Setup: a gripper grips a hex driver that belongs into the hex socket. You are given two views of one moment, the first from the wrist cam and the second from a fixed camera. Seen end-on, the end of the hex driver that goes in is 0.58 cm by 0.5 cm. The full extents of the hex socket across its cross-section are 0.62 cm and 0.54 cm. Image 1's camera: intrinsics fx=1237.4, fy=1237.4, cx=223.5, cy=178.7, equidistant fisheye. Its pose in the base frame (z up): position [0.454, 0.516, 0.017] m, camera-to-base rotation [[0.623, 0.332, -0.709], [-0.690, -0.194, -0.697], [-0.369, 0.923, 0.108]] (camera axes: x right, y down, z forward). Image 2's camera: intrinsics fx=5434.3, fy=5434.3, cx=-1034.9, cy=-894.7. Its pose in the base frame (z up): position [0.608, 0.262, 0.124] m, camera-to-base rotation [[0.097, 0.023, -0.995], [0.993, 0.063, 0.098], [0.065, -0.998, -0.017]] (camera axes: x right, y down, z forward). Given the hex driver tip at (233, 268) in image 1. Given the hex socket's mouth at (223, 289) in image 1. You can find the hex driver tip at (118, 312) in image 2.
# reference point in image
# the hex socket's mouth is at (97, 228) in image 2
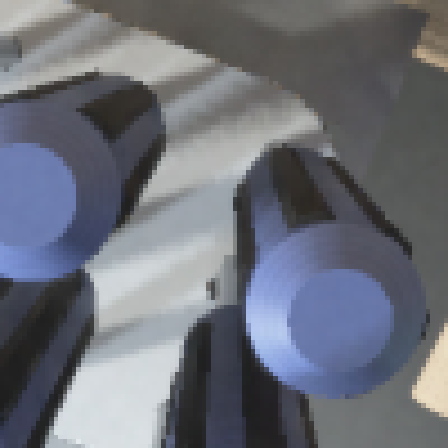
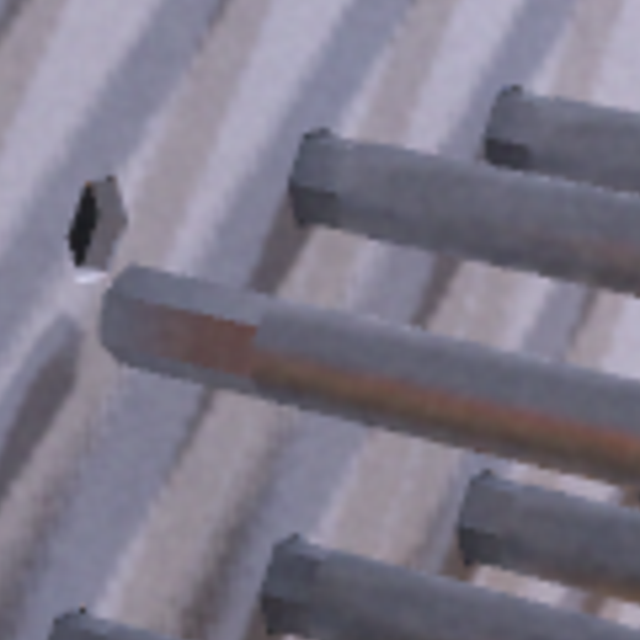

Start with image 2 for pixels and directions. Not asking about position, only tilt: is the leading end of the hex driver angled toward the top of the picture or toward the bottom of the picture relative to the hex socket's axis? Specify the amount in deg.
0.0 degrees
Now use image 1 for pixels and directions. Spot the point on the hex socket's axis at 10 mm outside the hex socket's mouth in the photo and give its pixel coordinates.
(223, 301)
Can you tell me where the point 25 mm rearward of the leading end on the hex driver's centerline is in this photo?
(234, 299)
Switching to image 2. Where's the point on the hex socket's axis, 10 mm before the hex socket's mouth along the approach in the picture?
(254, 264)
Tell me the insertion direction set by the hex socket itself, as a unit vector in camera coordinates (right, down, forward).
[-0.74, -0.06, 0.67]
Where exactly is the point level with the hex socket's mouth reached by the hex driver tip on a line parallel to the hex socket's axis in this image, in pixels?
(90, 305)
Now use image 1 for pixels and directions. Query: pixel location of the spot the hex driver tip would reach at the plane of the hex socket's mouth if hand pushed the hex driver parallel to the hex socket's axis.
(233, 266)
